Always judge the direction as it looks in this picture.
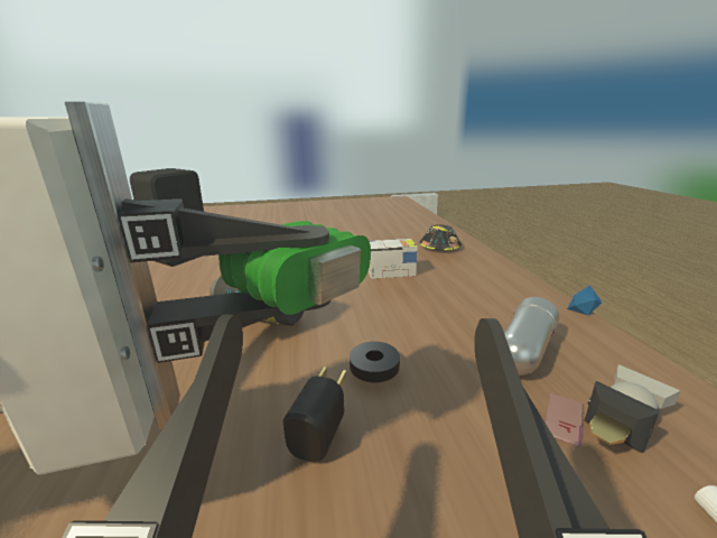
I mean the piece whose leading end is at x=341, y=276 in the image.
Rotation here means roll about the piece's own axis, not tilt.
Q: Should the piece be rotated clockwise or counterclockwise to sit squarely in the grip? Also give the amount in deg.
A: counterclockwise, 3°
